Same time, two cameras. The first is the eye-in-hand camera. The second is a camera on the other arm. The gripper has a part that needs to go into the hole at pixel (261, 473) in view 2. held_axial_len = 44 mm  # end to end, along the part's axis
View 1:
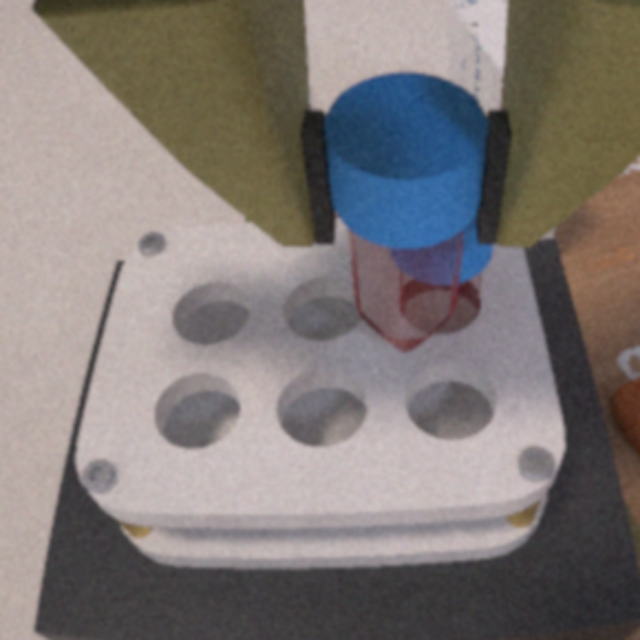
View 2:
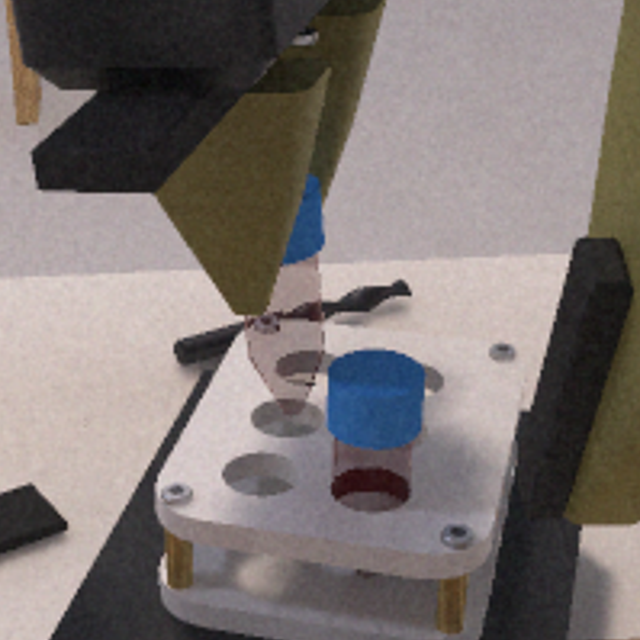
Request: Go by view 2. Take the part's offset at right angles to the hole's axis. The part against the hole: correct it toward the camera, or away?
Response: toward the camera

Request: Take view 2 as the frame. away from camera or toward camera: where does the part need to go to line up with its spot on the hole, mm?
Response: toward camera, 5.6 mm

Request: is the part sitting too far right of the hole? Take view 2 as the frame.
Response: yes

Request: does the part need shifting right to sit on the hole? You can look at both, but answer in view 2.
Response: no

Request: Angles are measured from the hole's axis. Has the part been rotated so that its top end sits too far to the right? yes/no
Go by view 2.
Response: no

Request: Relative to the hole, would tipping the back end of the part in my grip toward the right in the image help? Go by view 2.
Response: Yes

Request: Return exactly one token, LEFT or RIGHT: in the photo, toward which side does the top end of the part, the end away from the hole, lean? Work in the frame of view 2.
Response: LEFT
